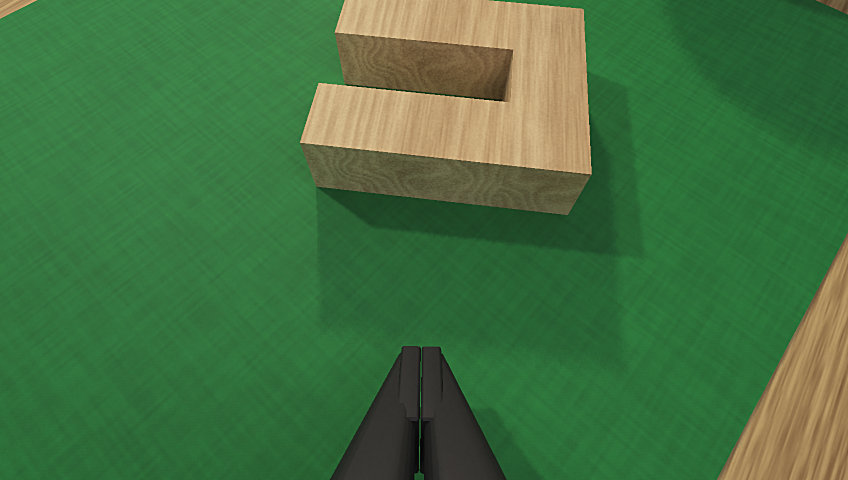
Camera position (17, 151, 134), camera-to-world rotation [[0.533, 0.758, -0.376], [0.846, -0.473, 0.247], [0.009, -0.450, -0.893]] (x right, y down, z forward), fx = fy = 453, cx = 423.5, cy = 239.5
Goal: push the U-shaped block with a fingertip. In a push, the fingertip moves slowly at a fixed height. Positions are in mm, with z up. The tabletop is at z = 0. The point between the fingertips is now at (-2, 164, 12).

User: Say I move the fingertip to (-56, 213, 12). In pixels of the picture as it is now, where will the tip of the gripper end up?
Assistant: (460, 151)

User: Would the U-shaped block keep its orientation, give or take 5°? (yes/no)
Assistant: yes

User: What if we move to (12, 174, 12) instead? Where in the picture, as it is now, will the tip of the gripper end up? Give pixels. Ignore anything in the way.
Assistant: (482, 397)

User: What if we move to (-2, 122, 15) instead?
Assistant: (270, 464)

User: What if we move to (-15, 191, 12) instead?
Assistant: (476, 281)
